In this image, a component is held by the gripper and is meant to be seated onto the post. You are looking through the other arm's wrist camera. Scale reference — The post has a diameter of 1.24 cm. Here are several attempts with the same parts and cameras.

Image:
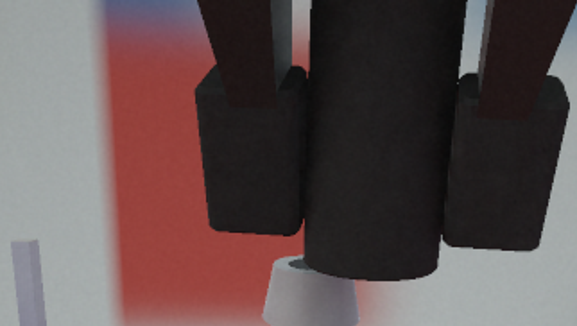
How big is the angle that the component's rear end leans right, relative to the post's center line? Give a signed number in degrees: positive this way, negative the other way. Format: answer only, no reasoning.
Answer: 0
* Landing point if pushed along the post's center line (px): [369, 276]

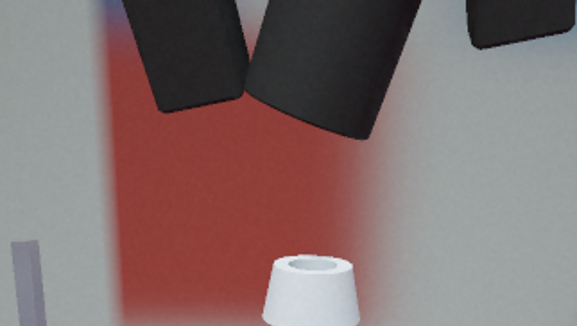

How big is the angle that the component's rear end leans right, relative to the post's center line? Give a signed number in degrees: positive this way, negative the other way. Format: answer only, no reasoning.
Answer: 18
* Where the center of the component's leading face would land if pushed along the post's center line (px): [302, 259]

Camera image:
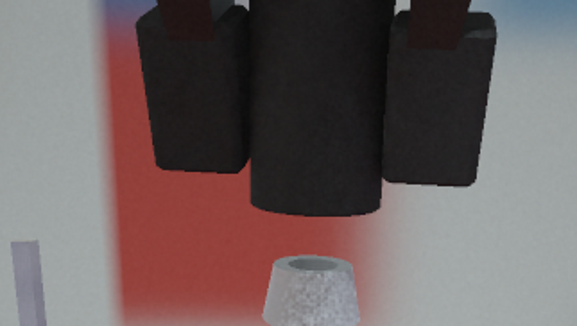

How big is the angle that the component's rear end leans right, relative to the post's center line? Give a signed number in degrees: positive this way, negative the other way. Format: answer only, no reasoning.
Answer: 0
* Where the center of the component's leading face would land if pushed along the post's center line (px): [313, 264]

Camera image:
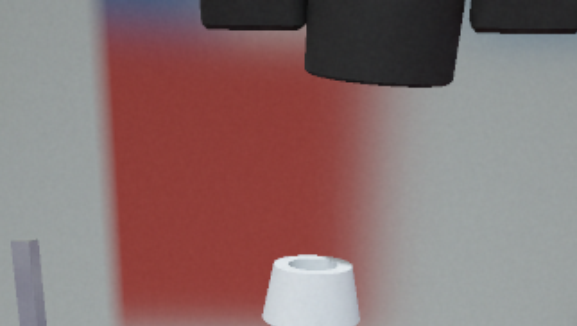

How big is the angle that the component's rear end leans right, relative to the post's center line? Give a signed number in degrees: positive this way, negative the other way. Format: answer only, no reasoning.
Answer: 2
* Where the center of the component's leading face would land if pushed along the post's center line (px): [364, 275]
